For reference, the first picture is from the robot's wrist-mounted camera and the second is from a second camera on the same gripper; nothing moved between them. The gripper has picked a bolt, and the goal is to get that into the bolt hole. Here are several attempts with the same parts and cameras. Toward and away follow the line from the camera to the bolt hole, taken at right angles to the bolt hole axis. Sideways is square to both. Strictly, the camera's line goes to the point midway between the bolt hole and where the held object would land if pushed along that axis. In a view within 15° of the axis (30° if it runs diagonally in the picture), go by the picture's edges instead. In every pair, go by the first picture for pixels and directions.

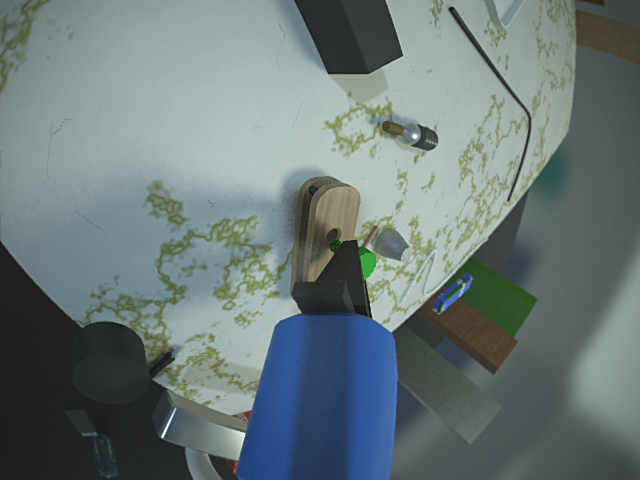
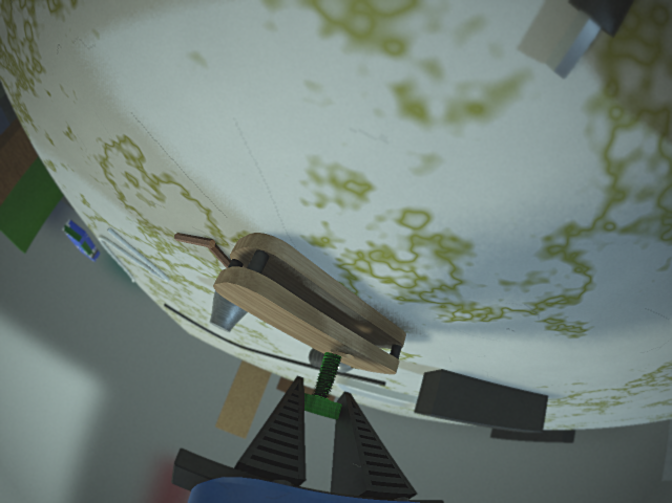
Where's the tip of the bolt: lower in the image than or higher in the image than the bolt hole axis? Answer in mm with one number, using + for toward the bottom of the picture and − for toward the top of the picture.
3.8
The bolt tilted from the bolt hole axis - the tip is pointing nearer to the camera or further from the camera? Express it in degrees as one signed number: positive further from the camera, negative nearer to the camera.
2
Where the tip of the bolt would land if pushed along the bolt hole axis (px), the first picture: (332, 243)
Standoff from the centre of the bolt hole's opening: 2.2 mm

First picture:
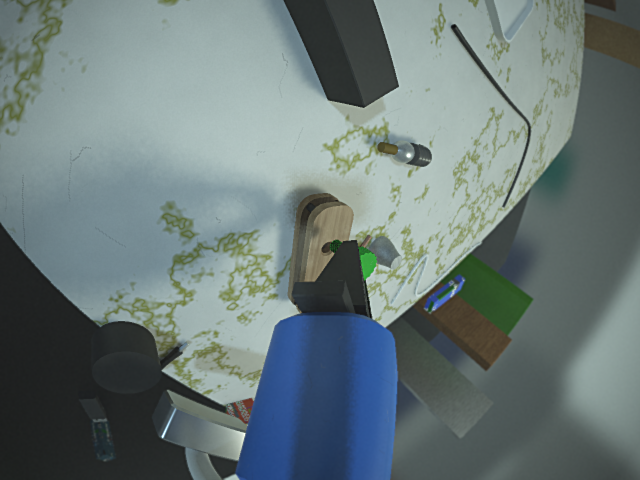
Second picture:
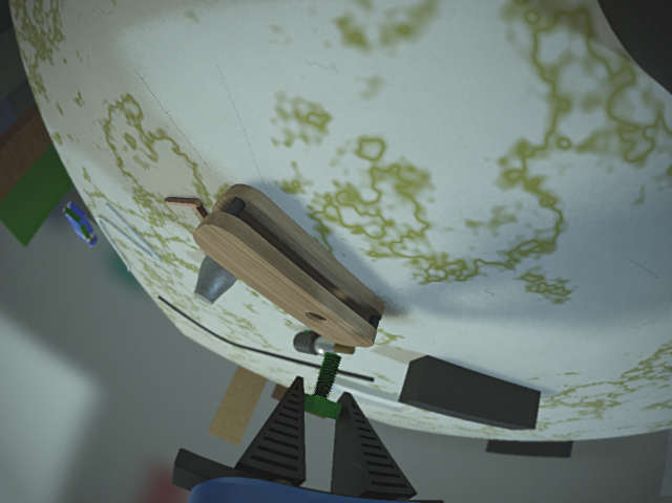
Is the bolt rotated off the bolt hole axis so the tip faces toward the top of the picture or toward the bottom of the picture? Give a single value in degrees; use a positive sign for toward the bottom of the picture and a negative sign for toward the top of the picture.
1
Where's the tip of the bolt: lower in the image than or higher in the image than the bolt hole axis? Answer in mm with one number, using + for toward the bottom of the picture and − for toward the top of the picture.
-4.4
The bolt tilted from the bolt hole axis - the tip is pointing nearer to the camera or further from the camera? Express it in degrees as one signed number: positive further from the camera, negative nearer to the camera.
4
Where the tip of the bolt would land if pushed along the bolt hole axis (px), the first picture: (323, 235)
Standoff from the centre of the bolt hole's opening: 11.9 mm
